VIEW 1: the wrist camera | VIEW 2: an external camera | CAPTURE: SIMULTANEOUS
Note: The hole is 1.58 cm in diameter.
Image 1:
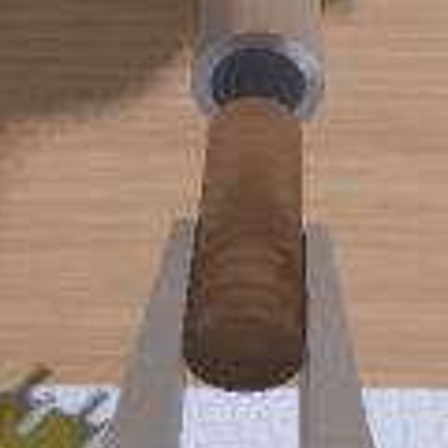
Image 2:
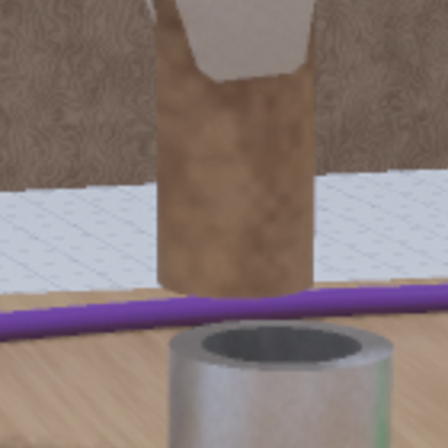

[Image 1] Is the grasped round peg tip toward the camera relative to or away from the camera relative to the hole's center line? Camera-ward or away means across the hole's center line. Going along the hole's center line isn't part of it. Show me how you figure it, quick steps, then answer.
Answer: Image 1: tip at (254, 133), hole at (257, 86)
Image 2: tip at (235, 282), hole at (281, 344)
Let g be the gap along the axis, d the offset away from image 1's camera, and s the offset to the right in image 1
s ≈ -0.1 mm
In image 1 it looks 7.6 mm out along the axis: 0.61 g + 0.79 d = 7.6
In image 2 it looks 6.0 mm out along the axis: 0.97 g - 0.05 d - 0.22 s = 6.0
Solving: g = 6.4 mm, d = 4.7 mm
=> Away
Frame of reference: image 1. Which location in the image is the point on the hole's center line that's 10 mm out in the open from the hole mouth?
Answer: (255, 126)
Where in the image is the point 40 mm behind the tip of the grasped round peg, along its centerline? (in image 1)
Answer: (244, 345)
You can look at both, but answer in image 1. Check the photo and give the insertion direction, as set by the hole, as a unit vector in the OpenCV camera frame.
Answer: [0.00, -0.53, 0.85]
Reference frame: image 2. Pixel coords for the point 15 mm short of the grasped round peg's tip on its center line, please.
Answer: (235, 129)
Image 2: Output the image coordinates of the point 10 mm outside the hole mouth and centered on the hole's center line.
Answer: (283, 244)
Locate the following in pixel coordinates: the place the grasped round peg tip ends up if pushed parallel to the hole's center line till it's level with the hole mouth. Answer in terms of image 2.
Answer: (235, 346)
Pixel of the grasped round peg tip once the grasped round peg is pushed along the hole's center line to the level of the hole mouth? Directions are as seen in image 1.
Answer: (256, 108)
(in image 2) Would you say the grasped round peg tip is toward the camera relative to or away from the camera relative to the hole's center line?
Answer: Toward
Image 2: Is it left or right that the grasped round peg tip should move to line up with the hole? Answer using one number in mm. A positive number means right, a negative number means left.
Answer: 4.5
